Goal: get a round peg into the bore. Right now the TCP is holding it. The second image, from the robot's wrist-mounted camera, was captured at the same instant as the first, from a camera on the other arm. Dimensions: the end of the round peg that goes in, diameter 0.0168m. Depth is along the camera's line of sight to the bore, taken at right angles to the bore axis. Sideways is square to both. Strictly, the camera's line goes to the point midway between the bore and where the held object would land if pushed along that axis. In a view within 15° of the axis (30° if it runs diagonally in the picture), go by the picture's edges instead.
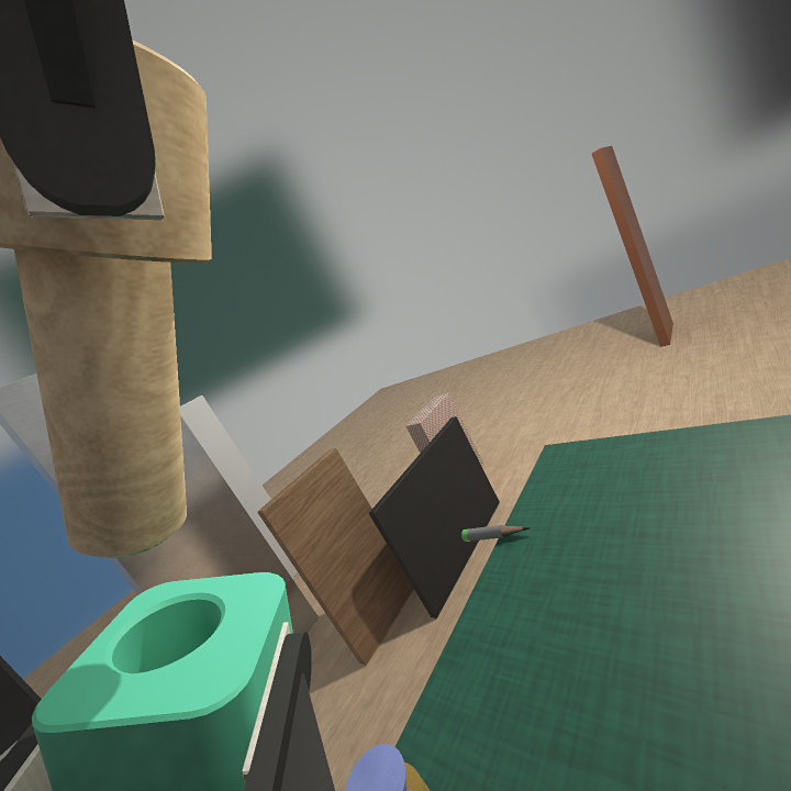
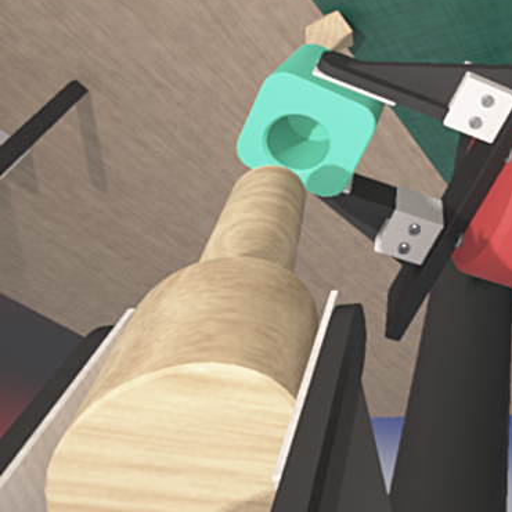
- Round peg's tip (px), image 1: [132, 531]
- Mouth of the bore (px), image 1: [168, 628]
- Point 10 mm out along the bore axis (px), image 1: [157, 578]
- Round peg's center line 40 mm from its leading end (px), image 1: [103, 290]
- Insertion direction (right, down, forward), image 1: [0.10, 0.98, 0.17]
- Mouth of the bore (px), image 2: [297, 144]
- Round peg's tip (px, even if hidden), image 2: [270, 194]
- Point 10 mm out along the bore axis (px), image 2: [284, 164]
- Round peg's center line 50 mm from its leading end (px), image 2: [218, 360]
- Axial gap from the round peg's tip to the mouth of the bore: 19.8 mm
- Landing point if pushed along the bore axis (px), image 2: [297, 150]
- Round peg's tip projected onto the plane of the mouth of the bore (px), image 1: [155, 633]
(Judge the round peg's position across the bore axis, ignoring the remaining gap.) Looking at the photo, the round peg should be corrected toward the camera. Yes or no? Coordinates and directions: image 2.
Yes
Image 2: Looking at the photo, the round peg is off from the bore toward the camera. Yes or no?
No
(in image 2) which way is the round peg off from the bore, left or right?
right
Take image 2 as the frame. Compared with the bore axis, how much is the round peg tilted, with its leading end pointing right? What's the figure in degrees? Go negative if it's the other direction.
-7.7
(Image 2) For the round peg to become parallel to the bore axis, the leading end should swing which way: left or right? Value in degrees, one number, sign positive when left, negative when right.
-7.7
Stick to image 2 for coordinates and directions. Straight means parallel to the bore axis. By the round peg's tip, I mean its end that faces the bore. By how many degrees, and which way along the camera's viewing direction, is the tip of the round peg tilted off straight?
12.8° away from the camera
